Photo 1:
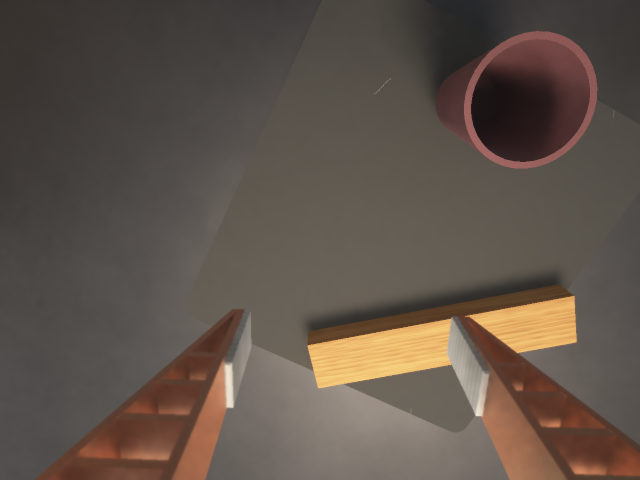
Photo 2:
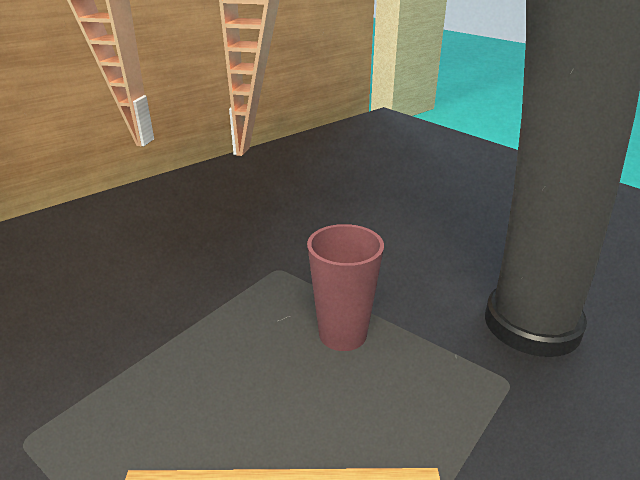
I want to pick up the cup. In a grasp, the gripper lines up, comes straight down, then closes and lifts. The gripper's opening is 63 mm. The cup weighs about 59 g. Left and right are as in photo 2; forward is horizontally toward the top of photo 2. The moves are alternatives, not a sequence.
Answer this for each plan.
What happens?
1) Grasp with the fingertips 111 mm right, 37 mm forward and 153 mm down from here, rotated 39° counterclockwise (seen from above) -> A finger hits the cup on the way in.
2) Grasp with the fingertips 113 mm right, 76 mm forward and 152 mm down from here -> It slips out as the fingers close.
